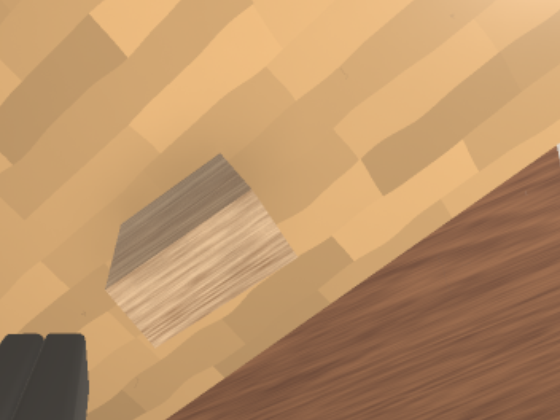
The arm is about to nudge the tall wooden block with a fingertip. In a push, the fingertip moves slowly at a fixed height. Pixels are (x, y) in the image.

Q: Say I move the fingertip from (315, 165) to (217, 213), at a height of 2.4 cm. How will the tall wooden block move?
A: It slides along with almost no turn.
